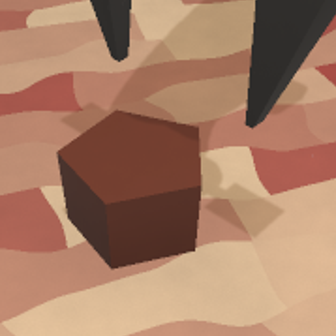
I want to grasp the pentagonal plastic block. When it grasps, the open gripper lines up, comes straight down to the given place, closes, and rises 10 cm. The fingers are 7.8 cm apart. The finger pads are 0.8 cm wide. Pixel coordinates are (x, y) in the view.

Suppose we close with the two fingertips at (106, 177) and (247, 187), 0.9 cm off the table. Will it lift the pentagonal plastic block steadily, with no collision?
No.
